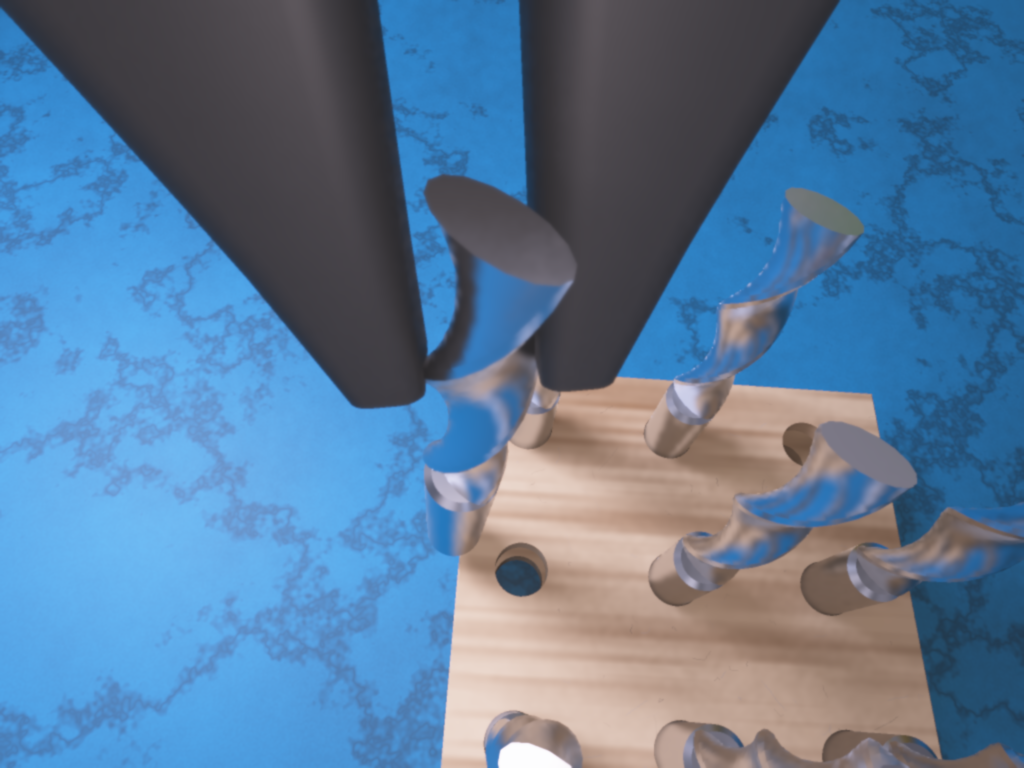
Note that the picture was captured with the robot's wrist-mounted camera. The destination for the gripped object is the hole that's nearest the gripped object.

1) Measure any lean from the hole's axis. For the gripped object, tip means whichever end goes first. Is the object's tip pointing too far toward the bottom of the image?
No
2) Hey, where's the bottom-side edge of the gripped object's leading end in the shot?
(453, 551)
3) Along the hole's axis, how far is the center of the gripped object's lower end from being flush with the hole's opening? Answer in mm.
Unclear from nearly end-on: about 0 to 11 mm. A side view would help.
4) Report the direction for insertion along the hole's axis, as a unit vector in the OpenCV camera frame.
[-0.04, 0.42, 0.91]
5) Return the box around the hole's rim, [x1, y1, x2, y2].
[494, 542, 547, 596]
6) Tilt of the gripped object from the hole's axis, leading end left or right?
Left
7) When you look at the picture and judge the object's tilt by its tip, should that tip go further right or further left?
The tip should go further right.
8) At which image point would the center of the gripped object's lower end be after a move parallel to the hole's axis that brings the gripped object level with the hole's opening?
(455, 538)
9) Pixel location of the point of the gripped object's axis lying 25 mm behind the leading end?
(457, 508)
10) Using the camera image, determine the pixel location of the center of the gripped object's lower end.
(454, 529)
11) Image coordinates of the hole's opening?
(521, 569)
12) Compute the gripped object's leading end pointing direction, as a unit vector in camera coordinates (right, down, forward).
[-0.11, 0.36, 0.93]
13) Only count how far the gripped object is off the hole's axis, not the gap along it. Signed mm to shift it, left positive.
-16.4 mm
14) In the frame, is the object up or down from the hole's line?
It's up from the line in the frame.
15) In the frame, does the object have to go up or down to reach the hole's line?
It has to go down in the frame.
